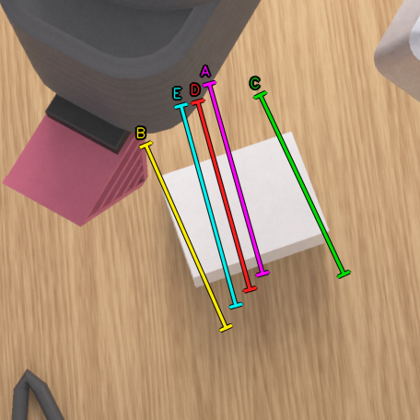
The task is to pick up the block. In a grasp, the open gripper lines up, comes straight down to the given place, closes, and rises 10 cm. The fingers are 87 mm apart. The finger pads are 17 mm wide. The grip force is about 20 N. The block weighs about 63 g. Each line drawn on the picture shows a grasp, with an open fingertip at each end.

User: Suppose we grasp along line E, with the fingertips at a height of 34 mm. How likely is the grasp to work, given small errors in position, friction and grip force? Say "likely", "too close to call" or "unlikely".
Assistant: unlikely
